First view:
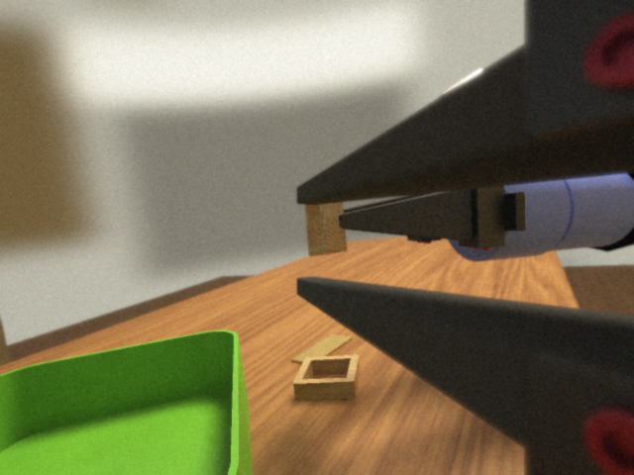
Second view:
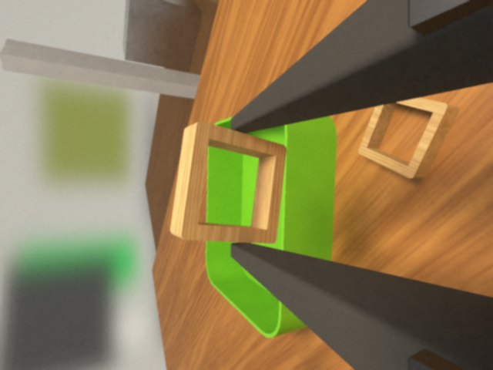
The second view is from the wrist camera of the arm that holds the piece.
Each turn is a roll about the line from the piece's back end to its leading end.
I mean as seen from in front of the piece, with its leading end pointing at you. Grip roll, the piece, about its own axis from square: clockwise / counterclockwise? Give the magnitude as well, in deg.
counterclockwise, 8°
